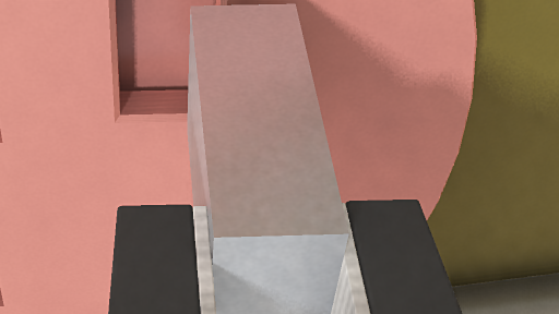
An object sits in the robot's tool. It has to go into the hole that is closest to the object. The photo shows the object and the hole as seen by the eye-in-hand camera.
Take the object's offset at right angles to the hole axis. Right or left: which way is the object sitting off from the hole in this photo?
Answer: right
